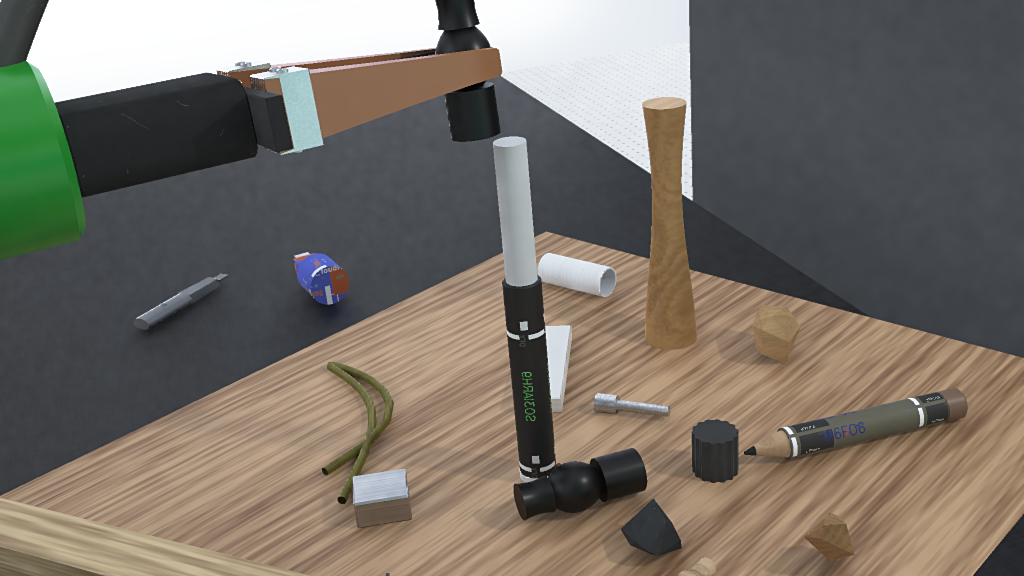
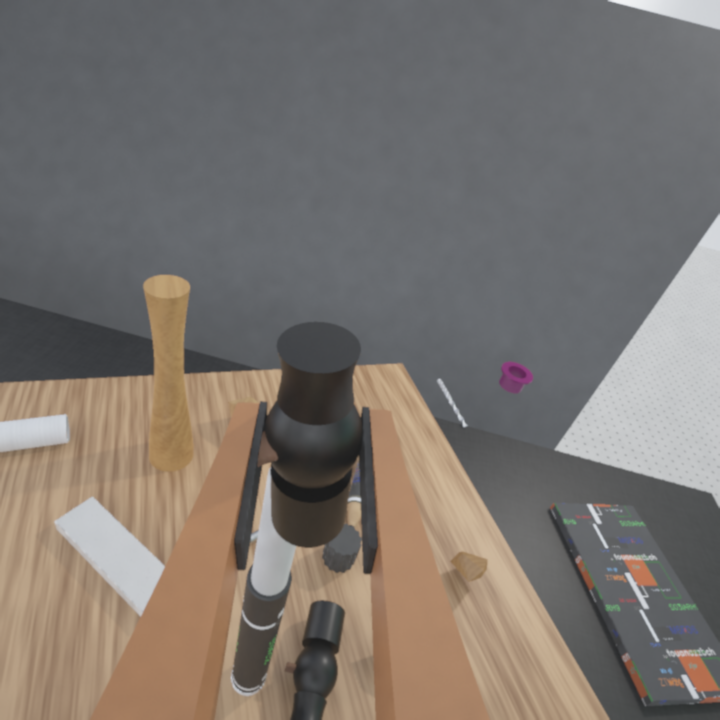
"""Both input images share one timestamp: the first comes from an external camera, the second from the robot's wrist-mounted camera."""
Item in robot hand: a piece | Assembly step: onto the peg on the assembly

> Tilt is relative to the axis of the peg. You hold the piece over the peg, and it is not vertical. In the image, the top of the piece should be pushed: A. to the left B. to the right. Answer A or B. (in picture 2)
B
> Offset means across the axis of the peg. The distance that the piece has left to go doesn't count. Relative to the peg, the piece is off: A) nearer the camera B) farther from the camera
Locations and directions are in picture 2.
A
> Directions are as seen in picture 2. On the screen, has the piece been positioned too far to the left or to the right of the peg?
It has been positioned too far to the right.
